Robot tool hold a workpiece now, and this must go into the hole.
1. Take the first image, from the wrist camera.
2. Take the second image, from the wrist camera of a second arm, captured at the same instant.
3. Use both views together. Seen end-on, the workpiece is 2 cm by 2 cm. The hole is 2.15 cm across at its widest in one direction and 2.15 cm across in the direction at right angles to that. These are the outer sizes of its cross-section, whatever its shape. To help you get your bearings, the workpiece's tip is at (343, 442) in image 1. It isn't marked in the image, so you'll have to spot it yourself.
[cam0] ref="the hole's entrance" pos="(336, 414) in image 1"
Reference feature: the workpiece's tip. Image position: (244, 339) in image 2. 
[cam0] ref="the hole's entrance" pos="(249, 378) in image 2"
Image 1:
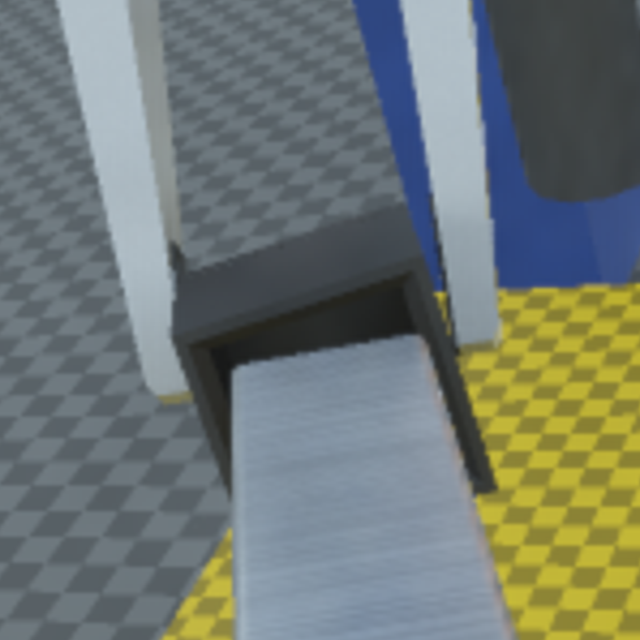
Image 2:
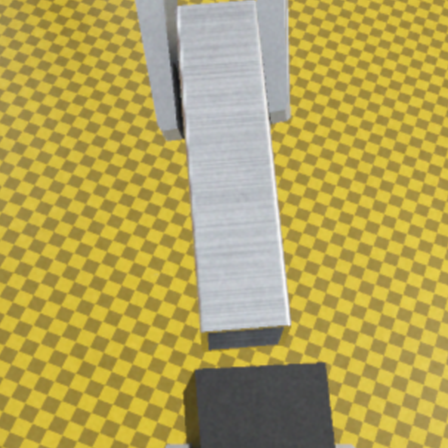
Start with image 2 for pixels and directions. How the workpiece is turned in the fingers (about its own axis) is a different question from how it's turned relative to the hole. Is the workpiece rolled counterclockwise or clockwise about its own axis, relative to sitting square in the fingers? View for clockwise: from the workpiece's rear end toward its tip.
counterclockwise
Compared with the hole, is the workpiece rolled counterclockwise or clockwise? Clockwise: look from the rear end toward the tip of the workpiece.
clockwise
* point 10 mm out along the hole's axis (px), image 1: (341, 447)
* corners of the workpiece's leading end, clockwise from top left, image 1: (228, 367), (425, 332), (454, 514), (264, 547)
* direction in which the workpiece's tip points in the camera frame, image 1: [0.01, -0.33, 0.95]
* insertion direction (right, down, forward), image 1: [0.01, -0.33, 0.95]
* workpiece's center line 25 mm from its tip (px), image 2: (235, 237)
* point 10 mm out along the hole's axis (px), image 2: (245, 335)
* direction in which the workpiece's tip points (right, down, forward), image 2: [0.08, 0.97, -0.21]
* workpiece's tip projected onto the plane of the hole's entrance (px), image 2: (248, 378)
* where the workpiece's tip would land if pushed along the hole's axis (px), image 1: (338, 412)
